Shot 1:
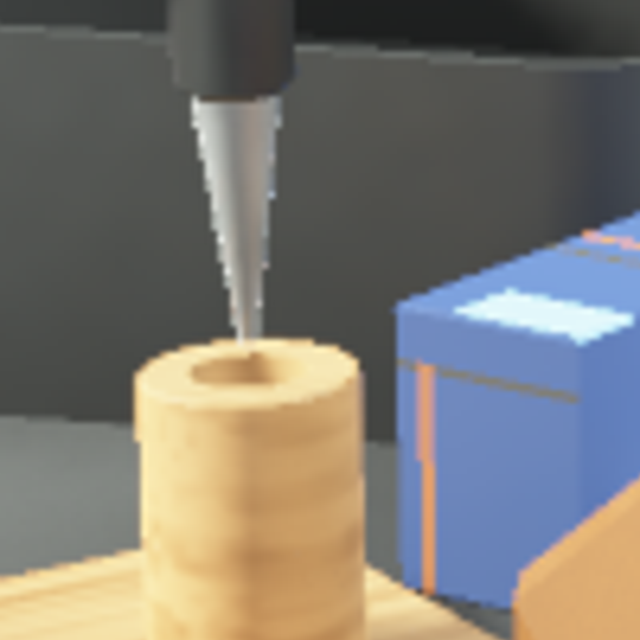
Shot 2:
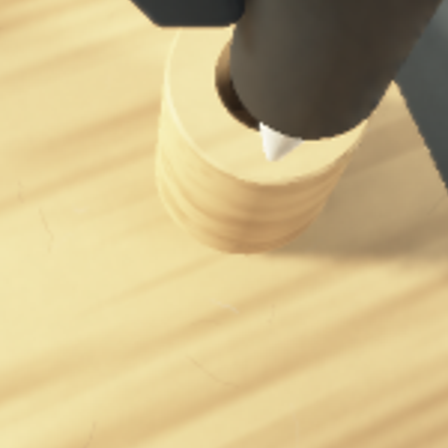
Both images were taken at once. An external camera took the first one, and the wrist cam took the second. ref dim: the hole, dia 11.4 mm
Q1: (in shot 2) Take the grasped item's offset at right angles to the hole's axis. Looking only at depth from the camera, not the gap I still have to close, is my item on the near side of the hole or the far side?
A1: It's on the near side.
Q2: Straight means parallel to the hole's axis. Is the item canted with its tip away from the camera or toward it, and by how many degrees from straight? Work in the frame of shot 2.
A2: Tip away from the camera, 4°
